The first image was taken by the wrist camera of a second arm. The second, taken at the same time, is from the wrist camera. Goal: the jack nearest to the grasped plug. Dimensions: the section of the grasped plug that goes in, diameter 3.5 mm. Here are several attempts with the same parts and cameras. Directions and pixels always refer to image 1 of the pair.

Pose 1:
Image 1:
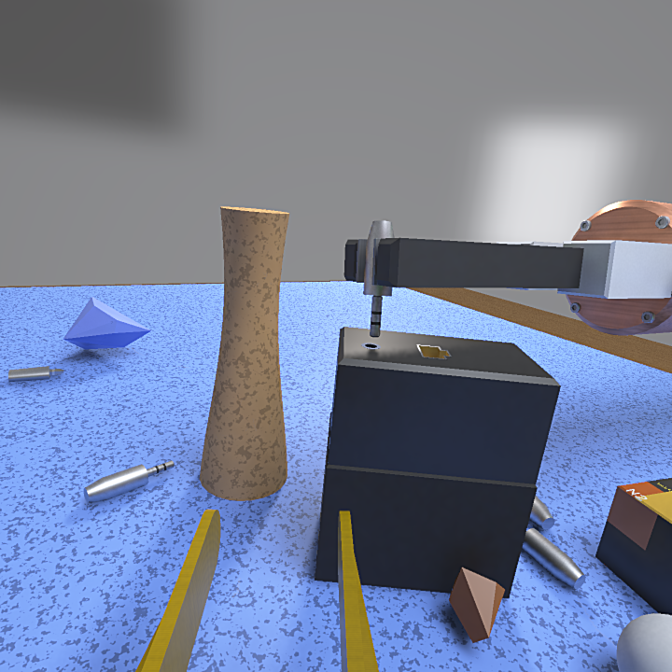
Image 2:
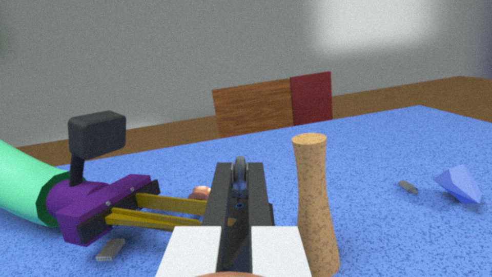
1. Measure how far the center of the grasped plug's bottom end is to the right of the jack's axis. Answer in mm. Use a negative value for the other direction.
0.9
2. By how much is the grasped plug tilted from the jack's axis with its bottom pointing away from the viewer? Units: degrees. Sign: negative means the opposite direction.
-10
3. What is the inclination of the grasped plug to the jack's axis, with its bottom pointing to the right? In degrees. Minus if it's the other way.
3
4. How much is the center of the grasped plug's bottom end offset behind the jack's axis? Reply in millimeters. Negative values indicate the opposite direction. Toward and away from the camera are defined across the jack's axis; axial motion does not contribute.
0.6
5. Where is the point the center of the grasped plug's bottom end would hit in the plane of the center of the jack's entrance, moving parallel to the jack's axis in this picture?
(373, 345)
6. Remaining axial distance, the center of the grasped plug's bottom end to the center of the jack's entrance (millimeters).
3.2 mm

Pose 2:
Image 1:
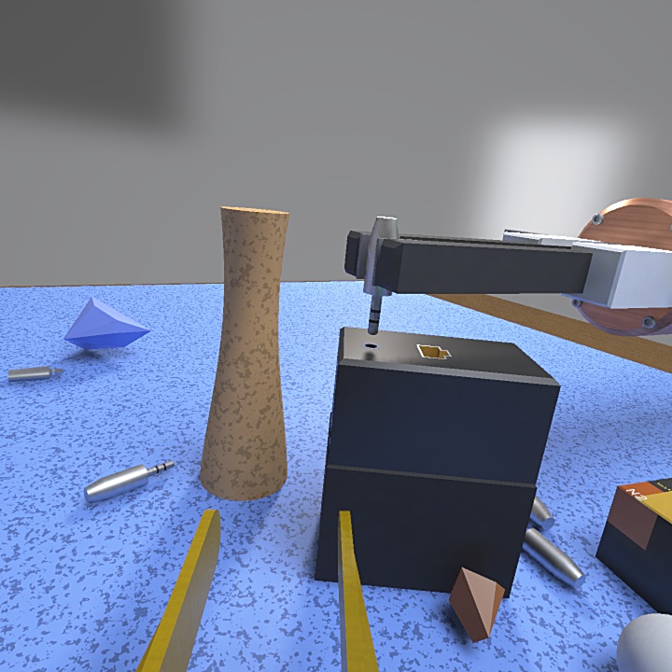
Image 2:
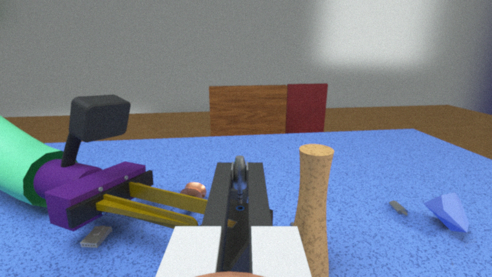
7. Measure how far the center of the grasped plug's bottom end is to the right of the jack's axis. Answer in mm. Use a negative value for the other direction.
0.0
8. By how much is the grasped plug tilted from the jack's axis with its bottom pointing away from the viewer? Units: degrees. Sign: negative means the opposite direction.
0
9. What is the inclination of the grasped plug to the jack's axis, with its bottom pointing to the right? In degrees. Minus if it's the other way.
0
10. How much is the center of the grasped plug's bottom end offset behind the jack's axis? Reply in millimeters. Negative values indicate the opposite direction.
0.0
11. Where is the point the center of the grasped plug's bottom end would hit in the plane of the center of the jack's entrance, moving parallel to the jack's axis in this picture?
(371, 346)
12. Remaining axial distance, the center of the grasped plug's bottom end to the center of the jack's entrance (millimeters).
4.3 mm

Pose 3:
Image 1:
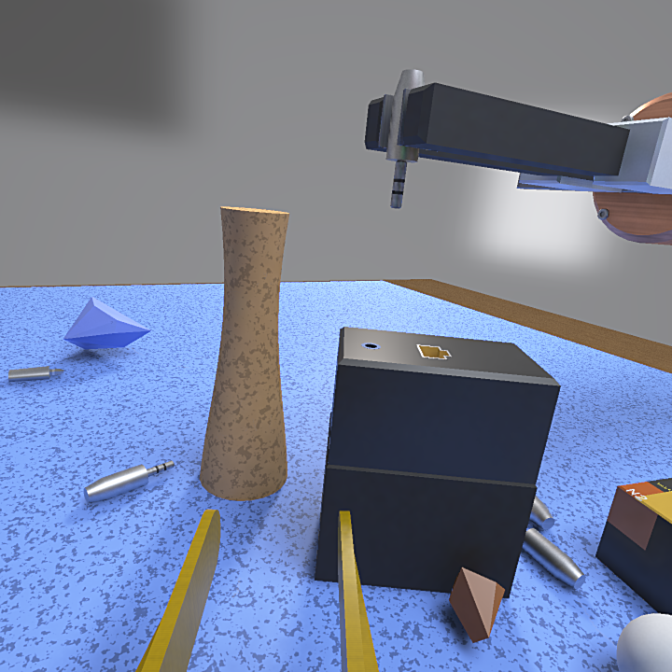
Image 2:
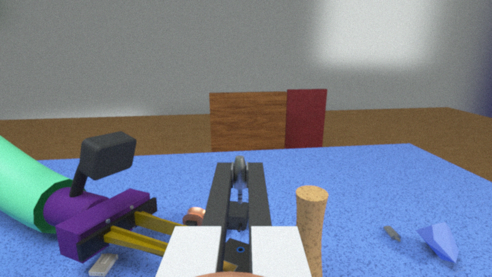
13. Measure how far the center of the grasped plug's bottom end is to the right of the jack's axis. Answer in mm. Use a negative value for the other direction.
2.4
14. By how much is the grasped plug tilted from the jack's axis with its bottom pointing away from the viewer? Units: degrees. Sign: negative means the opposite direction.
0
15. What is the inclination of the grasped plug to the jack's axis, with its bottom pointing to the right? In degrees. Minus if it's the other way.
0
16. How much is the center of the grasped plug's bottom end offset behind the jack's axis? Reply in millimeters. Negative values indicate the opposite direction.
1.4
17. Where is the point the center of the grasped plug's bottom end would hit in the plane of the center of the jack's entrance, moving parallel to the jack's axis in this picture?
(378, 345)
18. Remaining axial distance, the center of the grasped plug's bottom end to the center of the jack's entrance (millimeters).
45.2 mm

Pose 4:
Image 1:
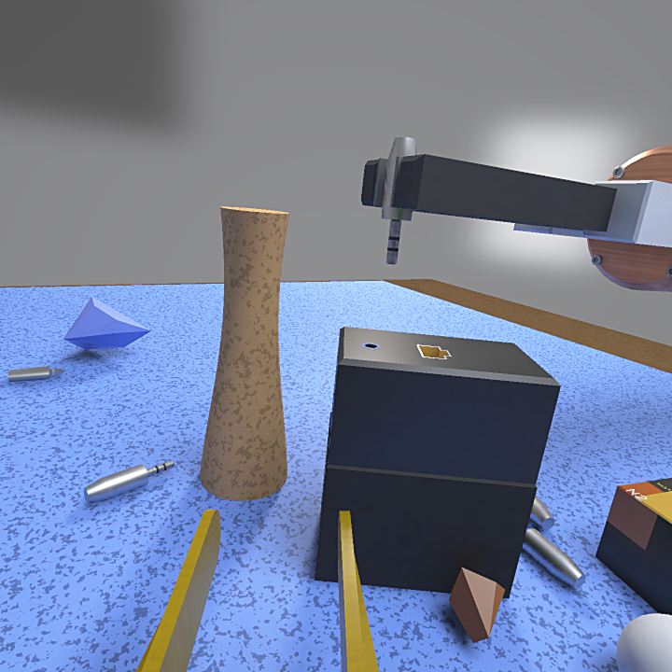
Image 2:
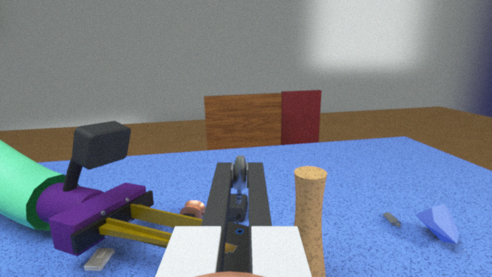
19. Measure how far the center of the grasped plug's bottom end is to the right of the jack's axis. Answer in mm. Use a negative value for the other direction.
3.3
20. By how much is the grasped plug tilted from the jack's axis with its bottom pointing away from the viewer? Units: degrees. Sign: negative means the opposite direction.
-4
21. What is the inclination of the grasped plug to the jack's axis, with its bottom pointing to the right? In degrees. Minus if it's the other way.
1
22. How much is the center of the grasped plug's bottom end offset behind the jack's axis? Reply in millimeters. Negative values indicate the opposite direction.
2.2
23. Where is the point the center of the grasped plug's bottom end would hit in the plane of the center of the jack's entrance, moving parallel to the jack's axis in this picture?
(380, 345)
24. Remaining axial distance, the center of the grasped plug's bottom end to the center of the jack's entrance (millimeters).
27.8 mm
